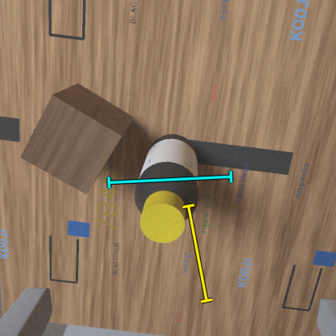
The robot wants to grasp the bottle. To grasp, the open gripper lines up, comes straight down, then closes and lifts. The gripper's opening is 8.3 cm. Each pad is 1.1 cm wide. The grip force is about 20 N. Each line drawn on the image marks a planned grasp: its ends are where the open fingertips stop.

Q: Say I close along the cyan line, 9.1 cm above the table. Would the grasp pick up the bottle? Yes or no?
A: No
